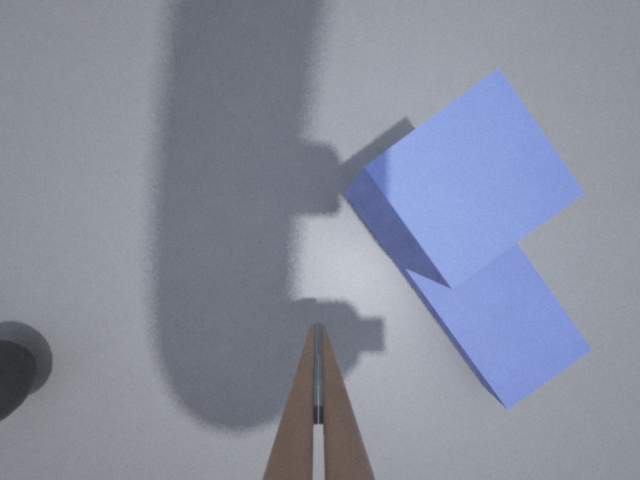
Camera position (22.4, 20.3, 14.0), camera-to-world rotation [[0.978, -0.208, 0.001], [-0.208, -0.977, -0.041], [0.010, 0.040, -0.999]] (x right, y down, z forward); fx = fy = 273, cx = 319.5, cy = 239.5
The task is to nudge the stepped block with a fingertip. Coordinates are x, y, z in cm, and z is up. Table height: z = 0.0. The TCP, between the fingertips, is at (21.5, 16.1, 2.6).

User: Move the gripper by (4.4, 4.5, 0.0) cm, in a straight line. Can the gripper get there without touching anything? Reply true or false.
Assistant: false

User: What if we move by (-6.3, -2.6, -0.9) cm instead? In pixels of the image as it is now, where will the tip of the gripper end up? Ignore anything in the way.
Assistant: (196, 405)

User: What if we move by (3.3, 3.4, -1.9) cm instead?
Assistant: (369, 233)
